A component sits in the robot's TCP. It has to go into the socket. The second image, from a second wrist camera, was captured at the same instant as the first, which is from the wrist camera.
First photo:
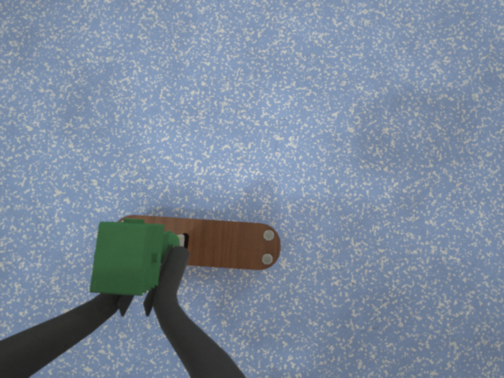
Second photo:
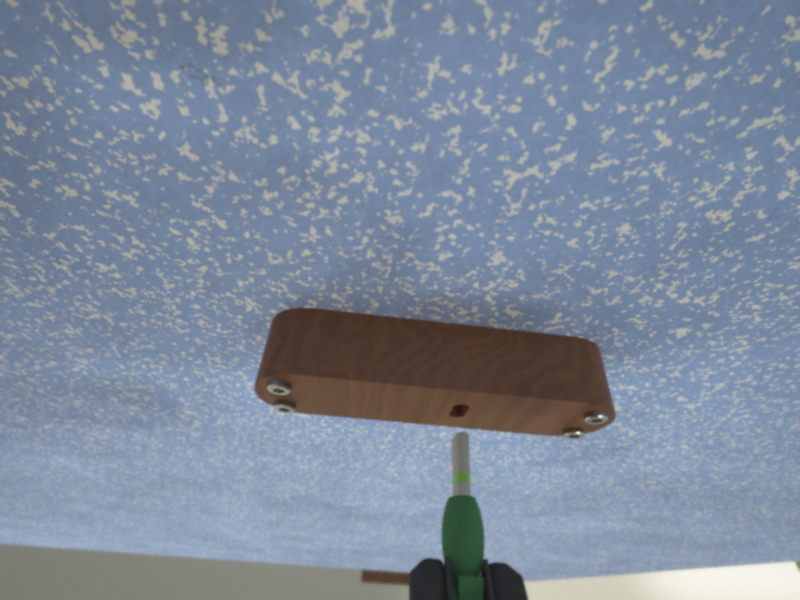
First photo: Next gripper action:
It's lined up and straight, so push it straight in.
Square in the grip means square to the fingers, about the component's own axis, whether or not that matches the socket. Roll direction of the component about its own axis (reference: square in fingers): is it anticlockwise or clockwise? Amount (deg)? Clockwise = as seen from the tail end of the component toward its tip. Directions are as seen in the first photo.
4° clockwise
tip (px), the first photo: (181, 242)
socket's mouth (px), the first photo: (184, 241)
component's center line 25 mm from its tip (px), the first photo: (159, 247)
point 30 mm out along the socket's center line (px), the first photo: (160, 247)
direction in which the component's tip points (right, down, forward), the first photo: [0.00, 0.13, 0.99]
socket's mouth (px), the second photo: (459, 410)
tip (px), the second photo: (460, 436)
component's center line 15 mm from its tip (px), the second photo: (462, 521)
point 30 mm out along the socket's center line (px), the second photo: (463, 586)
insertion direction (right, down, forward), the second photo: [0.05, -0.81, 0.59]
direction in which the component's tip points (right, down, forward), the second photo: [0.05, -0.81, 0.59]
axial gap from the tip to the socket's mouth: 5 mm
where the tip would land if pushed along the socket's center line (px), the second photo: (459, 411)
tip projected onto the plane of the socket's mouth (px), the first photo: (184, 241)
